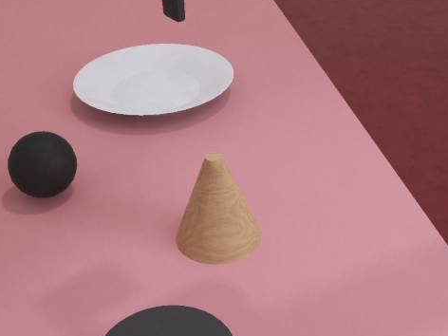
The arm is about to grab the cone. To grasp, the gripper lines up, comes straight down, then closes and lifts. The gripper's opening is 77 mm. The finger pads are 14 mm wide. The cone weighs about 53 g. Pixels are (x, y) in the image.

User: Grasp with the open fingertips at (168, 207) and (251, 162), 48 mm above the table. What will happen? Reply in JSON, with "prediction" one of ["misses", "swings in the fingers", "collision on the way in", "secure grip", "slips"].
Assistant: {"prediction": "secure grip"}
